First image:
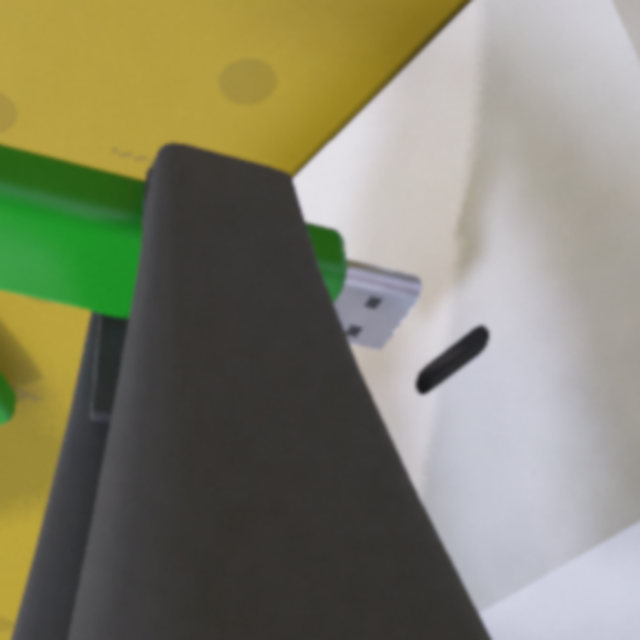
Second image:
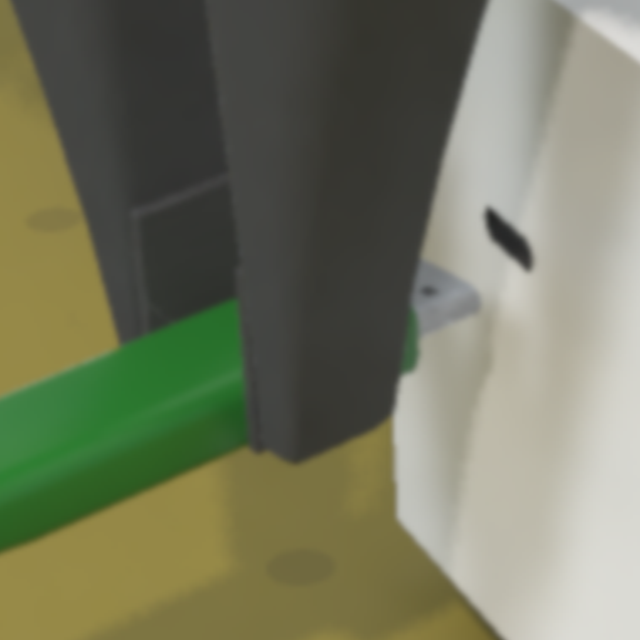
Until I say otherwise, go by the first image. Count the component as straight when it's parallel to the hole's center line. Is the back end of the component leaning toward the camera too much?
No

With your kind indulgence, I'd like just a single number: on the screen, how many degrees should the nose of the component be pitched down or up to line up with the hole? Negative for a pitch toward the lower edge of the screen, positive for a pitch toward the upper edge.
-12°

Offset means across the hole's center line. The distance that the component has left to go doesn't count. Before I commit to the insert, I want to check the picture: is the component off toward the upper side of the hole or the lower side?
It's off toward the upper side in the picture.

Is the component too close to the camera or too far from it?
Too far

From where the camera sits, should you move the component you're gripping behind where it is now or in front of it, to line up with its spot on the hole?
In front

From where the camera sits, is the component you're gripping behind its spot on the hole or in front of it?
Behind
